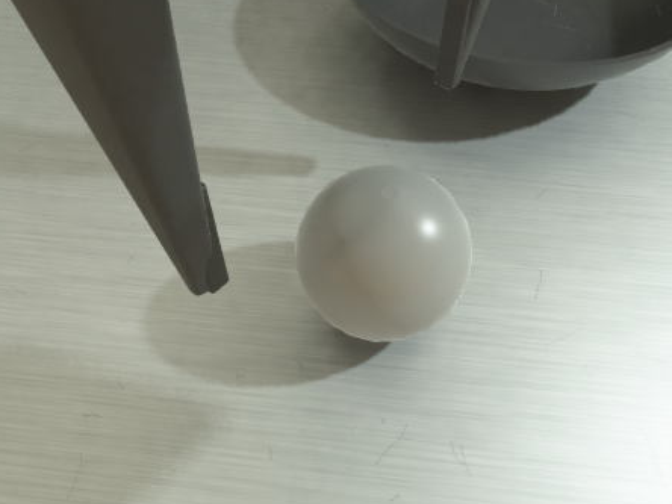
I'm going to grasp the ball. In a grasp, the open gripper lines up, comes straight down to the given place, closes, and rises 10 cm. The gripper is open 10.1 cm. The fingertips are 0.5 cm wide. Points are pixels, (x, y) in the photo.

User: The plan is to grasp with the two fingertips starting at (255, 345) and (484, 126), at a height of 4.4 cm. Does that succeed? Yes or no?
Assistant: No
